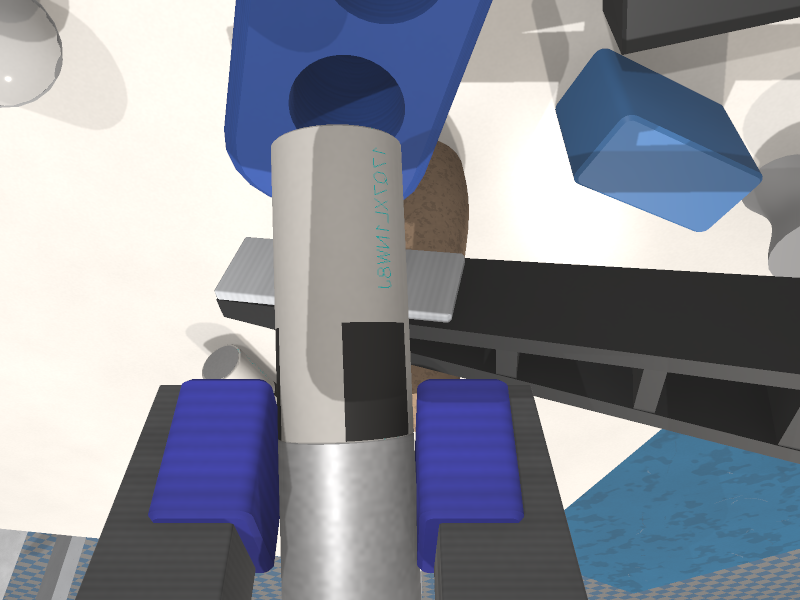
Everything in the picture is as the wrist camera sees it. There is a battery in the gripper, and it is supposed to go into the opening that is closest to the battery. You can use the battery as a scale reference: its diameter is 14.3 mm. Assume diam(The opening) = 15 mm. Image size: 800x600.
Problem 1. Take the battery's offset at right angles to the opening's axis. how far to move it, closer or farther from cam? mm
farther, 3.9 mm
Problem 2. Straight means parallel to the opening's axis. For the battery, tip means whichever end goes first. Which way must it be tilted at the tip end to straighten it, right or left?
right
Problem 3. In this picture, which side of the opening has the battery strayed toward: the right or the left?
It has strayed toward the left.
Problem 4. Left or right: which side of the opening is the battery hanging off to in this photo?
left
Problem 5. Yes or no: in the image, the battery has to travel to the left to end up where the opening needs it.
No
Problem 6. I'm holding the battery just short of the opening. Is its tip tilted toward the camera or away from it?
Toward the camera.
